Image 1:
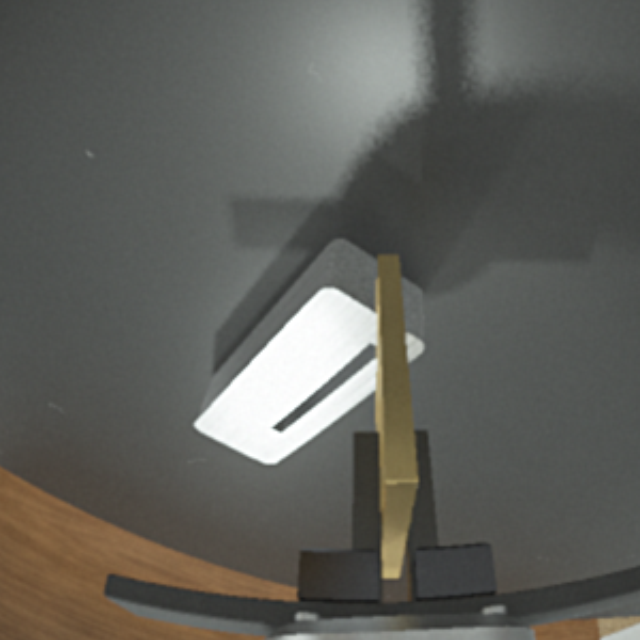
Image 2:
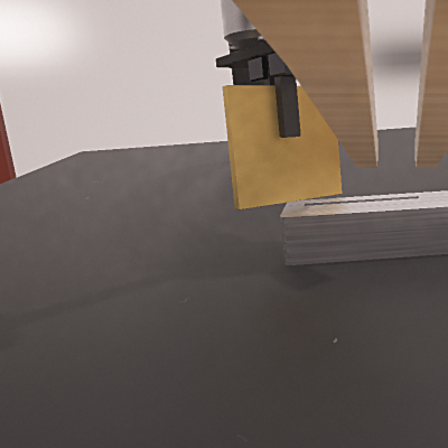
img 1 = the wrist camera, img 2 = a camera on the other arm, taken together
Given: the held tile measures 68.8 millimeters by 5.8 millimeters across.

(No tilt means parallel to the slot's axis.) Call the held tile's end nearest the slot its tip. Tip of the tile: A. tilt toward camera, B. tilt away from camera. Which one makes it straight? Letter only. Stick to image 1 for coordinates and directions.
B

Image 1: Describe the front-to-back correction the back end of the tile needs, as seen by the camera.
Leaning toward the camera

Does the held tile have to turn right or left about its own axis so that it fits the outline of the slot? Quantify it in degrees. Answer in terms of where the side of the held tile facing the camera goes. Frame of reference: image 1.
37° right

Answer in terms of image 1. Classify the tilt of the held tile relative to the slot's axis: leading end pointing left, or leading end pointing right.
Left

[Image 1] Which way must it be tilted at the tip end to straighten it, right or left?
right

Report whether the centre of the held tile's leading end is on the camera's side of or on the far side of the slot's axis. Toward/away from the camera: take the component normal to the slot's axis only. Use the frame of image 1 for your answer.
Camera's side
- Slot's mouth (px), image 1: (320, 394)
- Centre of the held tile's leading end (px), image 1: (385, 339)
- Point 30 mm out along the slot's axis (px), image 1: (308, 462)
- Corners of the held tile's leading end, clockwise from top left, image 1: (377, 254), (398, 254), (391, 401), (375, 402)
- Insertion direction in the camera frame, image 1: [0.08, -0.50, 0.86]
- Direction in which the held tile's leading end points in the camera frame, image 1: [0.00, -0.54, 0.84]
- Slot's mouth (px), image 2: (361, 200)
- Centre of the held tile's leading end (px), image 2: (291, 200)
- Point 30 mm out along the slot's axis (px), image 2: (358, 151)
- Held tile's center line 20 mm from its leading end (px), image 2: (289, 167)
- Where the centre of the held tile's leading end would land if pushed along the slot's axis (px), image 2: (292, 206)
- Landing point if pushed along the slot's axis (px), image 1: (386, 332)
